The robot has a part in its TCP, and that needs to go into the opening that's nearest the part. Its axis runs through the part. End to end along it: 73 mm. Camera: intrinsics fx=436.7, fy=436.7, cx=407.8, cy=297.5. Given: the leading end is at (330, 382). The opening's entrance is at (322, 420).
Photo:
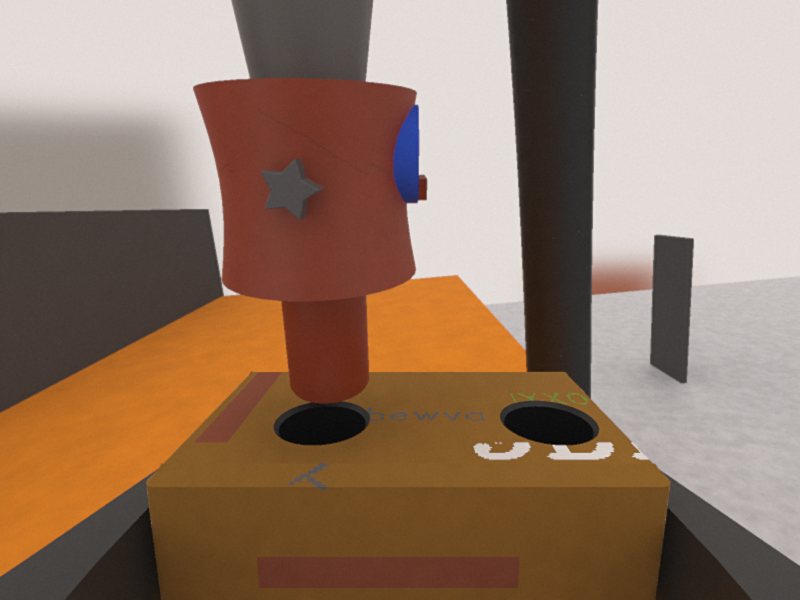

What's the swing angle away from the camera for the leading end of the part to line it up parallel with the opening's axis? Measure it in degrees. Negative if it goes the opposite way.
-8
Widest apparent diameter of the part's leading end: 75 px
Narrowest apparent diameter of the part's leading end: 37 px
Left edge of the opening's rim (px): (278, 424)
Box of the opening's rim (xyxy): [278, 402, 365, 442]
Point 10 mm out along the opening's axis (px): (320, 370)
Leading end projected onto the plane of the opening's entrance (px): (331, 420)
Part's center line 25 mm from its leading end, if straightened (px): (325, 247)
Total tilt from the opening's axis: 8°
